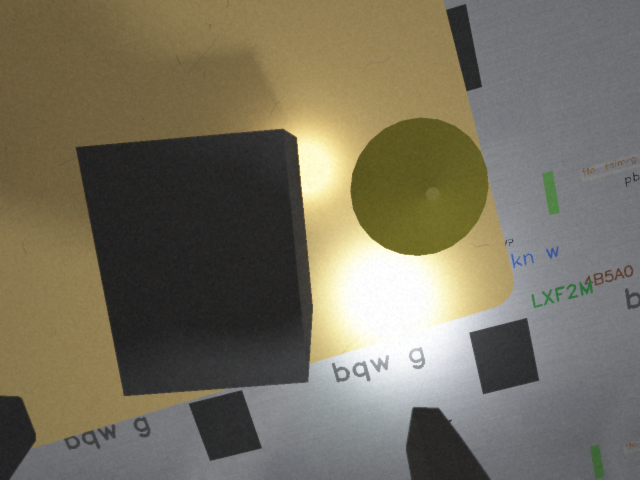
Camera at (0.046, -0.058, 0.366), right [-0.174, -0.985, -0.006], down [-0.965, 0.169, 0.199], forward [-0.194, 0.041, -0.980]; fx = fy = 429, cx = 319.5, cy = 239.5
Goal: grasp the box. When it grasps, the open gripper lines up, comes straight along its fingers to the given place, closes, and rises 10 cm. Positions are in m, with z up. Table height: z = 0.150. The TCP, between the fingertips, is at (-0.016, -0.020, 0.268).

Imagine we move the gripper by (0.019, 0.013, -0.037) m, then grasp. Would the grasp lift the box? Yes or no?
No

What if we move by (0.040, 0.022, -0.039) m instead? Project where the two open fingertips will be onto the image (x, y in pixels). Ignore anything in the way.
(7, 248) and (303, 256)

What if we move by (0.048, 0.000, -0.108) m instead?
(149, 193) and (351, 198)

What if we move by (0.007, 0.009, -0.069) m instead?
(115, 304) and (351, 310)

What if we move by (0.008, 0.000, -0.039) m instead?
(99, 326) and (383, 334)
